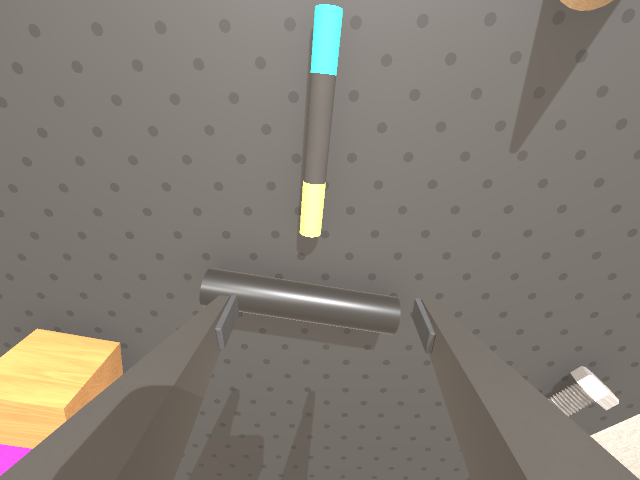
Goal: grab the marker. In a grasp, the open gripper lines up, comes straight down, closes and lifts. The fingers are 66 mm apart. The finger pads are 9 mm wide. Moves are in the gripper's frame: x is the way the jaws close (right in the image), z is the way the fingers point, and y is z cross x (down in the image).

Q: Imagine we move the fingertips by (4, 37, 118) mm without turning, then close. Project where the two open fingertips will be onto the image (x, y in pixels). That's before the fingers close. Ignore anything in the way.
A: (288, 249) and (372, 250)

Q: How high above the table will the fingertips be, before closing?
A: 8 mm

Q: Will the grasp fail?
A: Yes.

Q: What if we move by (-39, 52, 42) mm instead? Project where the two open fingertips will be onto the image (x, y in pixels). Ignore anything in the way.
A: (201, 331) and (314, 334)

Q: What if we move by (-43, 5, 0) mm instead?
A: (129, 313) and (298, 316)
